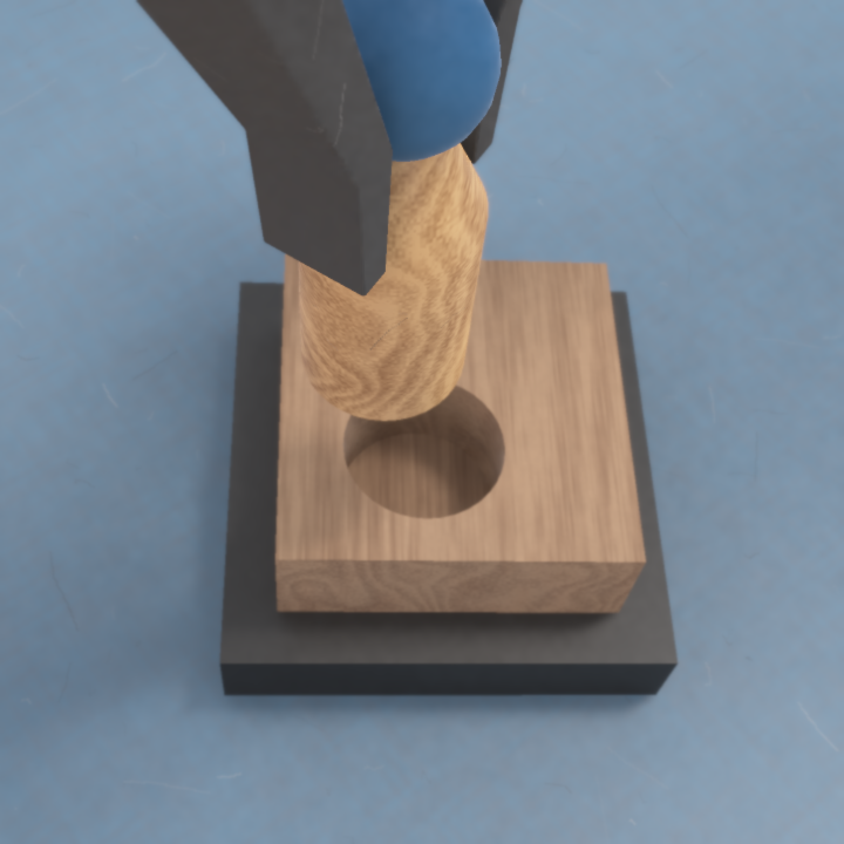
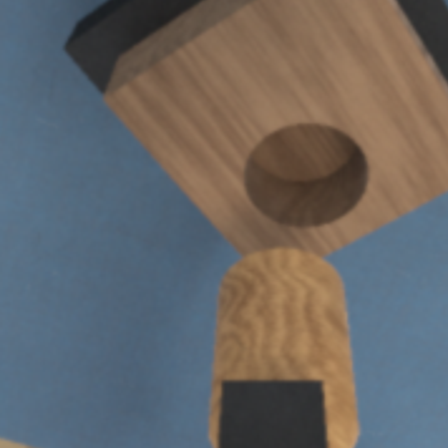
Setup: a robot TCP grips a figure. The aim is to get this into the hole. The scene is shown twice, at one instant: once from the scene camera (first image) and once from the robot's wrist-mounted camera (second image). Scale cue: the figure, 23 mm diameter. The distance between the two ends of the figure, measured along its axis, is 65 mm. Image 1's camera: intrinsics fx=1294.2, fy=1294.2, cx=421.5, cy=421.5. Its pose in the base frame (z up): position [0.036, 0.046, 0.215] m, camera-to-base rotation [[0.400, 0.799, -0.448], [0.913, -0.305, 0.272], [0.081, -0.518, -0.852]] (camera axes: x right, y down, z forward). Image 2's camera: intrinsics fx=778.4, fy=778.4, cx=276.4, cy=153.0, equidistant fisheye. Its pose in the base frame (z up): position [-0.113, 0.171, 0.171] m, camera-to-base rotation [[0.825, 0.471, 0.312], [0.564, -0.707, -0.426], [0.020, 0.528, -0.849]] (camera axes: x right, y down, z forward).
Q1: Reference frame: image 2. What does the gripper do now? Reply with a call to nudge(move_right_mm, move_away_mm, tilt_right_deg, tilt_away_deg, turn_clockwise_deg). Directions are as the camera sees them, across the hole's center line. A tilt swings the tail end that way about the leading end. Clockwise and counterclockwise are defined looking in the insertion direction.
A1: nudge(6.3, -5.8, 1, -1, 0)
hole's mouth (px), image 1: [424, 446]
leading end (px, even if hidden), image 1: [382, 352]
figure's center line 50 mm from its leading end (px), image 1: [400, 91]
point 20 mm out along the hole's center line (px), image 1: [435, 378]
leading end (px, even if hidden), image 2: [281, 294]
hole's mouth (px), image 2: [306, 177]
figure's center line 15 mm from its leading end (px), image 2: [282, 354]
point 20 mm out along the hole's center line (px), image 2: [311, 236]
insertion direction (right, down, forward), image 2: [-0.02, -0.53, 0.85]
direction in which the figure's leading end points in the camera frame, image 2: [-0.01, -0.54, 0.84]
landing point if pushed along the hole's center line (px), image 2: [278, 202]
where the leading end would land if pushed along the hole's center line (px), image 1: [372, 455]
